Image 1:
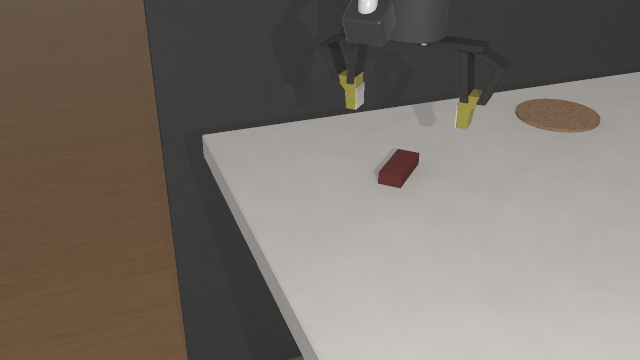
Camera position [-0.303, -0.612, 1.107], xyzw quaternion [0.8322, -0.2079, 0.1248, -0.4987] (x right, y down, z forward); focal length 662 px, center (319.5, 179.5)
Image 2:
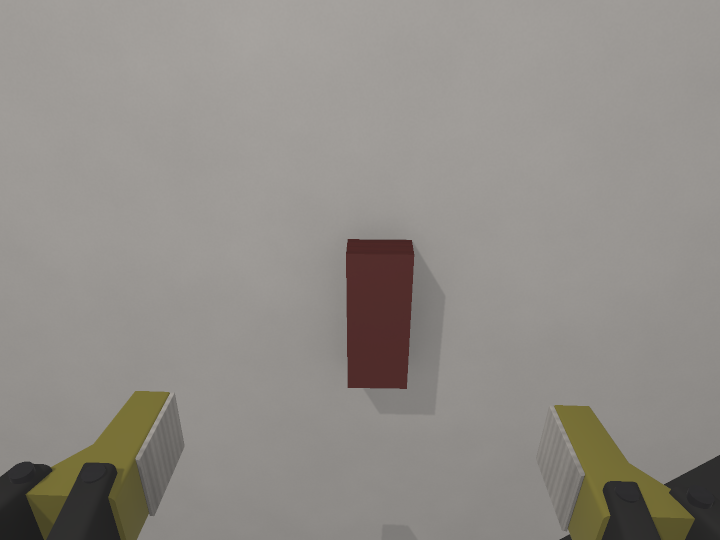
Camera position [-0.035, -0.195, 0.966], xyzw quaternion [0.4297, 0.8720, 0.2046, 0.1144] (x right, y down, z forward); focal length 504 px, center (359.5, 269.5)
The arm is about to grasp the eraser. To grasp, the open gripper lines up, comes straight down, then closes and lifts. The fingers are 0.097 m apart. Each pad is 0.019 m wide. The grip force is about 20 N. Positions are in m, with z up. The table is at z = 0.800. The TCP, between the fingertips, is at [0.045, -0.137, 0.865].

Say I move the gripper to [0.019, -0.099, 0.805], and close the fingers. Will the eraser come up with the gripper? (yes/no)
no

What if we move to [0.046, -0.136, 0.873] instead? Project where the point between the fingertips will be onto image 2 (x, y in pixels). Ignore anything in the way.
[359, 453]

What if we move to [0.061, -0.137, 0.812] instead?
[337, 348]

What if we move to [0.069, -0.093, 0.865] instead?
[426, 537]

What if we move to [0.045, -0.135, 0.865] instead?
[367, 430]

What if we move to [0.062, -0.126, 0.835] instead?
[356, 404]

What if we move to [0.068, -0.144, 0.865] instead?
[291, 462]
